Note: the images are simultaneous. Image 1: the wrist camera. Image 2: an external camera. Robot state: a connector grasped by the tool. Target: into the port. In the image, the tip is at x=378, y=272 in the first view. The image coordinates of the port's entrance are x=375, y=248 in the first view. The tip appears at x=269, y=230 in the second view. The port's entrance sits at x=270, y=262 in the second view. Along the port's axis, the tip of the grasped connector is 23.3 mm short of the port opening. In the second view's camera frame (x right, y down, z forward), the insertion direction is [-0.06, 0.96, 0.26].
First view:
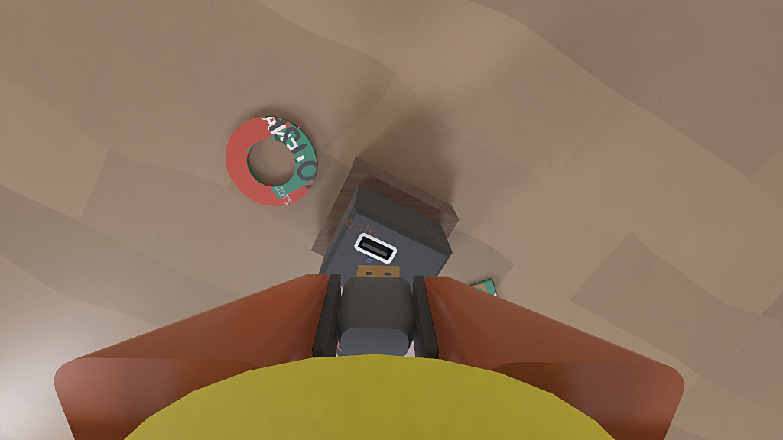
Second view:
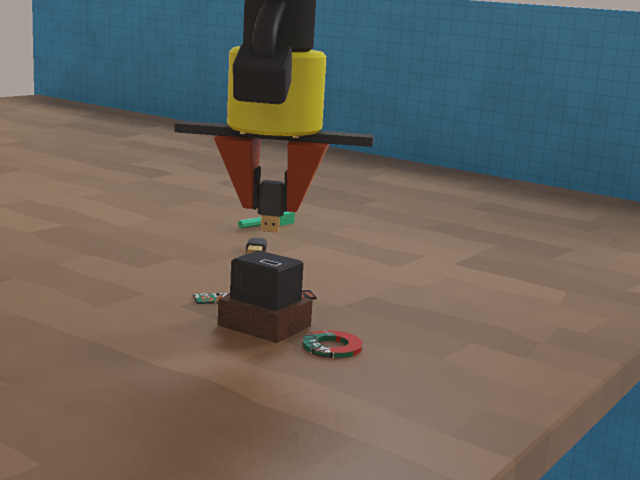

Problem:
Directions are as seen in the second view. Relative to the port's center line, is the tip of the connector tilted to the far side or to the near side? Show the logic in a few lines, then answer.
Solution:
If it were straight, the connector would be seen about 75° from end-on
It's seen about 72° from end-on
Its back end leans 75 - 72 = 3° to the near side, so its tip points to the far side
=> Far side
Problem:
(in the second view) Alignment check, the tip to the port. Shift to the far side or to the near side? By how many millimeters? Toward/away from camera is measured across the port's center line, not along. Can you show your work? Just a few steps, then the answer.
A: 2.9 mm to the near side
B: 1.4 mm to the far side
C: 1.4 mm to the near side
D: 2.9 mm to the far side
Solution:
The second view: tip at x=269, y=230, port at x=270, y=262
The first view: tip at x=378, y=272, port at x=375, y=248
Let g be the gap along the axis, d the offset away from the second view's camera, and s the offset to the right in the second view
s ≈ -1.6 mm
In the second view it looks 21.4 mm out along the axis: 0.96 g + 0.29 d = 21.4
In the first view it looks 6.9 mm out along the axis: 0.42 g + 0.89 d + 0.15 s = 6.9
Solving: g = 23.2 mm, d = -2.9 mm
=> D
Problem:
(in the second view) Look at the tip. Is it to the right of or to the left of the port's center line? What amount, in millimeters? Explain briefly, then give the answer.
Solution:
Tip at x=269, y=230, port at x=270, y=262
Gap along the axis ≈ 23.3 mm
Pushed straight in, it lands at x=268, y=263
Its miss has a component of 2.4 px left
Scale that way ≈ 1.46 px/mm
Offset = 2.4 / 1.46 = 1.6 mm
=> Left, 1.6 mm
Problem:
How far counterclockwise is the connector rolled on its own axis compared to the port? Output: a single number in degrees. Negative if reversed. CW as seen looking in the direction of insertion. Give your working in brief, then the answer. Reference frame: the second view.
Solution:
Across its tip, its midline runs from x=261, y=230 to x=278, y=231
Matched to the port, that would run from x=262, y=229 to x=276, y=232
So it's rolled about 26° counterclockwise
=> +26
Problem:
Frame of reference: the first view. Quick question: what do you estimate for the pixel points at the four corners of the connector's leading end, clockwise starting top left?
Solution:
x=358, y=264, x=399, y=265, x=398, y=279, x=358, y=278
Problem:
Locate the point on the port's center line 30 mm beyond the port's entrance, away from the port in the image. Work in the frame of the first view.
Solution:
x=374, y=293
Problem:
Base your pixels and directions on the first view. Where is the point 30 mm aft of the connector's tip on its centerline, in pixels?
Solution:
x=375, y=331
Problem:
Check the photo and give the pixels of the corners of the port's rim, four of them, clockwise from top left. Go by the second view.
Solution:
x=261, y=261, x=265, y=260, x=279, y=263, x=275, y=265
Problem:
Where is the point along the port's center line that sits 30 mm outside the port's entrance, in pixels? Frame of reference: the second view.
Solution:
x=272, y=220
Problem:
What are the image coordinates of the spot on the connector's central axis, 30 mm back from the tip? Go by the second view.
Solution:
x=272, y=188
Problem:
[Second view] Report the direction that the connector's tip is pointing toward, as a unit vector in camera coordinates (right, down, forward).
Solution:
[-0.07, 0.95, 0.32]
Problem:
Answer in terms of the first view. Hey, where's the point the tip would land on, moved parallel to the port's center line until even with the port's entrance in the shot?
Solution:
x=379, y=240
